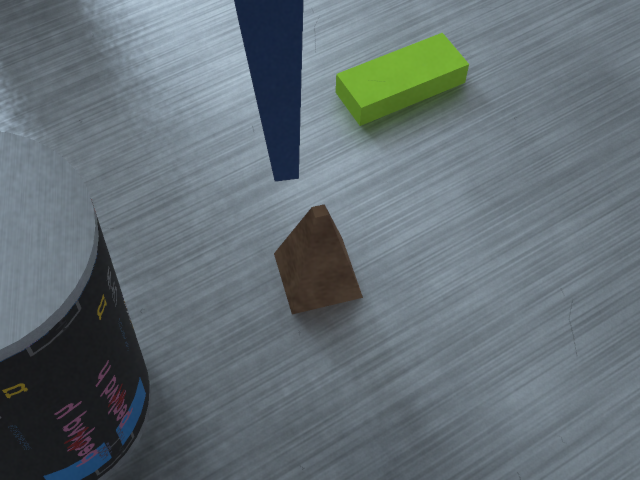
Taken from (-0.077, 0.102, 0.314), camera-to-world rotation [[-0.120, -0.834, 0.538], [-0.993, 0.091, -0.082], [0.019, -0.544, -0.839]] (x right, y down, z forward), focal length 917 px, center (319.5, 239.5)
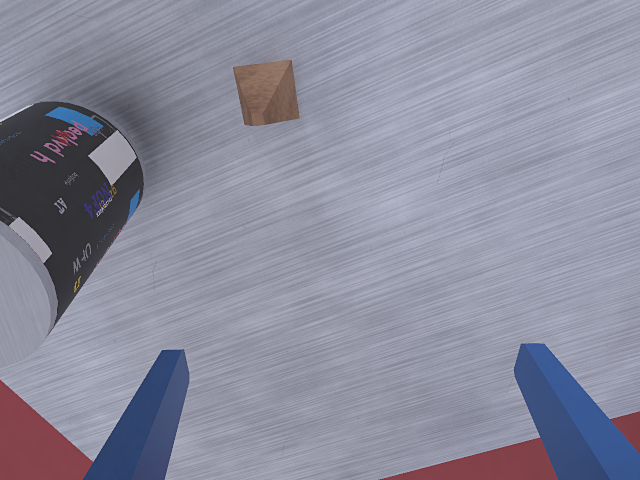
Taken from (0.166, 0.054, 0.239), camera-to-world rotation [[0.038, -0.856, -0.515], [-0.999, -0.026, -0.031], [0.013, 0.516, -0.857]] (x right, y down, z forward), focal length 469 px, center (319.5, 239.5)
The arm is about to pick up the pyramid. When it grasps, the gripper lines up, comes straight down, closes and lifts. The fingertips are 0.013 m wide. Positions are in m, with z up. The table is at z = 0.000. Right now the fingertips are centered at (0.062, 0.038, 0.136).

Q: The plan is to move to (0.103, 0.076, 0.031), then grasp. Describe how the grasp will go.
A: It's held firmly, and lifts cleanly.

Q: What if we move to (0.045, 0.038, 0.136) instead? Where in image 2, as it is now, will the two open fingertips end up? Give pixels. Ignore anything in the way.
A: (193, 402) and (503, 396)

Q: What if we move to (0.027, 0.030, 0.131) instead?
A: (226, 424) and (510, 419)

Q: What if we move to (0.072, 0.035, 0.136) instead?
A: (195, 338) and (537, 332)

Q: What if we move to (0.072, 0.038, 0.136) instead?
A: (183, 338) and (525, 332)

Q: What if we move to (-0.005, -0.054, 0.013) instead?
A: (398, 295) and (562, 292)

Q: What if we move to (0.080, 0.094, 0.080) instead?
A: (69, 217) and (332, 213)

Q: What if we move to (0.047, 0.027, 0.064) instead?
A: (252, 269) and (473, 265)
